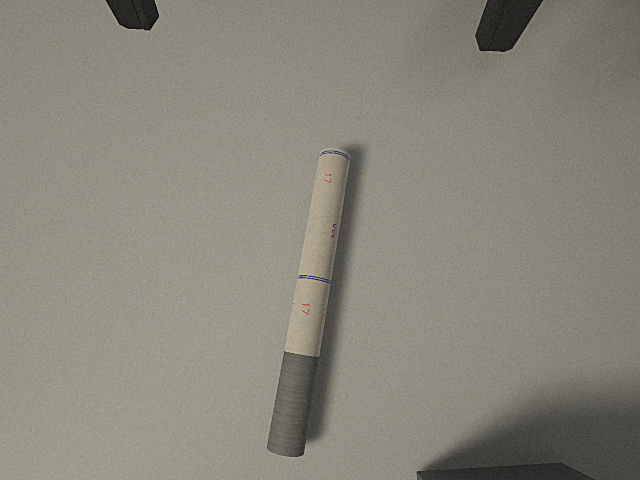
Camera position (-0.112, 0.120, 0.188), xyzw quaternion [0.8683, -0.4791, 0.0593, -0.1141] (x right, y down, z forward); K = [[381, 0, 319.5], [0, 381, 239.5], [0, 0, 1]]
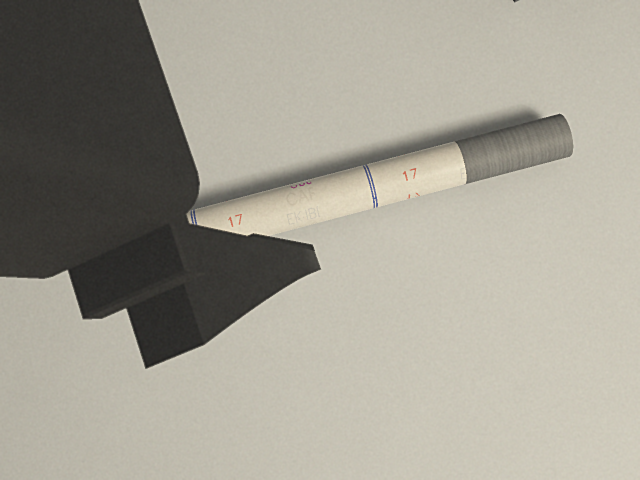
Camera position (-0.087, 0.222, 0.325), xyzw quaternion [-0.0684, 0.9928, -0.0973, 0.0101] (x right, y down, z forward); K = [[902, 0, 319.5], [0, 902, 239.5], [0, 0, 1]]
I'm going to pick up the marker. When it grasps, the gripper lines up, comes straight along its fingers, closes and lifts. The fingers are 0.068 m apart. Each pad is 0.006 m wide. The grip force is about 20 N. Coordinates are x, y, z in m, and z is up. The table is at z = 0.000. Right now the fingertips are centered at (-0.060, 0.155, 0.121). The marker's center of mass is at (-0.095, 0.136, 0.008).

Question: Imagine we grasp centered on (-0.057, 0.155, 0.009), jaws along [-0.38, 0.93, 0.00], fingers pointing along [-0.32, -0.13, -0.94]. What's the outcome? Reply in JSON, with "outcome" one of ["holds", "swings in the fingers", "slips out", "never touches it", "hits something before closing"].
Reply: {"outcome": "holds"}
